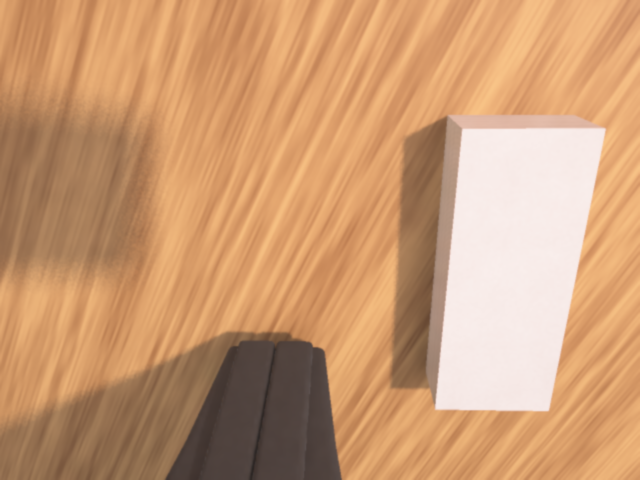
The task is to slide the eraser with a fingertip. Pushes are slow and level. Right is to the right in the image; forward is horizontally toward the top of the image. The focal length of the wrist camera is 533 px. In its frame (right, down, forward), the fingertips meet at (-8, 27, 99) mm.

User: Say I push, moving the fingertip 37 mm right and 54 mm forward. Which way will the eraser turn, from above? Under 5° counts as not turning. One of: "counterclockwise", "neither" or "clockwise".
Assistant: clockwise

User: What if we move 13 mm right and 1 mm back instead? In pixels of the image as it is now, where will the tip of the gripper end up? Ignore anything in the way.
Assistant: (349, 388)

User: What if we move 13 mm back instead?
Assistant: (279, 437)
